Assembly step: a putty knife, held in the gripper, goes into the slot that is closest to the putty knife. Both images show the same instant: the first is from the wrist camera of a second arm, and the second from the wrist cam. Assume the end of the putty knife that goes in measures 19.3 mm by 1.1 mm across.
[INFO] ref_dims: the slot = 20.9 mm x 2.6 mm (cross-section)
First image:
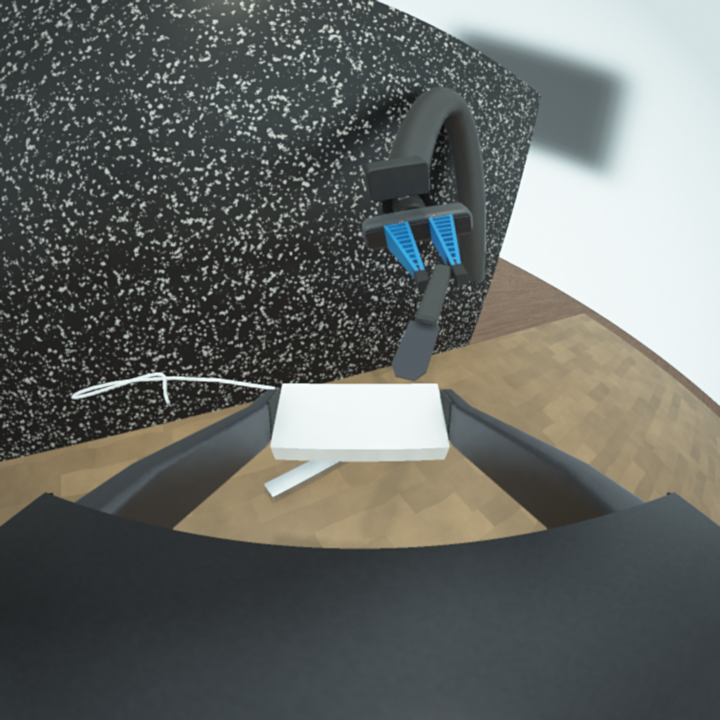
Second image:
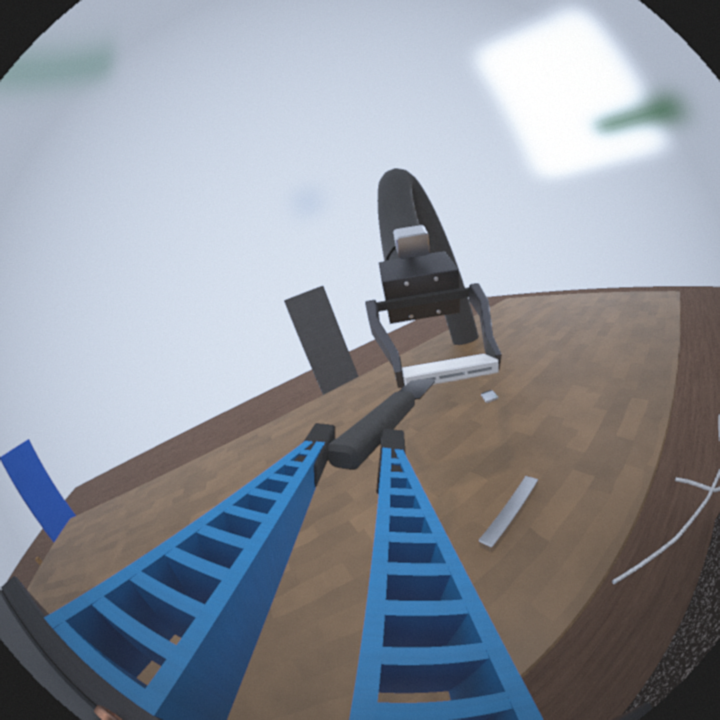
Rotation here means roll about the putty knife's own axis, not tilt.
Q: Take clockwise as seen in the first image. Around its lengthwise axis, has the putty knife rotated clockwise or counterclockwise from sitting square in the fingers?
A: clockwise
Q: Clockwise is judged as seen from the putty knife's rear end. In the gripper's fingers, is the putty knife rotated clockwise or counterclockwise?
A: counterclockwise
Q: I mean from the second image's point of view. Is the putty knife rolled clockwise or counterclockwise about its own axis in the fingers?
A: counterclockwise
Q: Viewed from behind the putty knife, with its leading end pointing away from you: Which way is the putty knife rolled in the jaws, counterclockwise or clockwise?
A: counterclockwise
